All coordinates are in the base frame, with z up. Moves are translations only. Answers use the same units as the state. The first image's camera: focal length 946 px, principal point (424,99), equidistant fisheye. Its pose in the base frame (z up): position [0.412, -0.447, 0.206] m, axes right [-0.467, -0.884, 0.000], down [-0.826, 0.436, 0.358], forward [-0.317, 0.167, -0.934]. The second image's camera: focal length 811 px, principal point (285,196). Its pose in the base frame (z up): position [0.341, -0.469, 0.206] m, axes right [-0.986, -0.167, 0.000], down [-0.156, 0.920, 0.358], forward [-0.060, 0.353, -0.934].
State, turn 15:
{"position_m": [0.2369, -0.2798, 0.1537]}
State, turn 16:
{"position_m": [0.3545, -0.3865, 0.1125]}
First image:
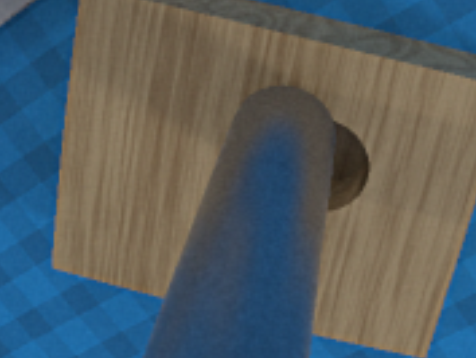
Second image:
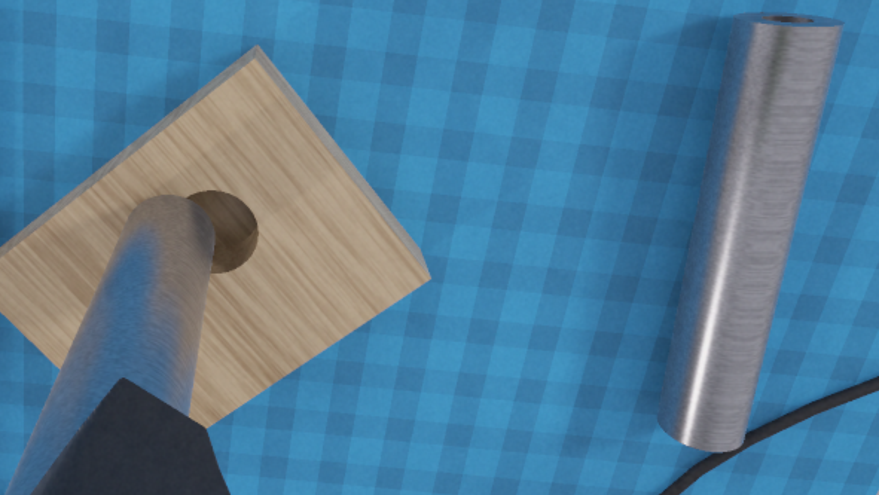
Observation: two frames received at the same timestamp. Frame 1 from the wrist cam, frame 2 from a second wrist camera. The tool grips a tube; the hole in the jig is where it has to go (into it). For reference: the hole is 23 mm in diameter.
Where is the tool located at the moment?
[0.3545, -0.3865, 0.1125]
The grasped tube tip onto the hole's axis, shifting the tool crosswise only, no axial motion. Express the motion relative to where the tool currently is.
[-0.0105, -0.0021, 0.0000]
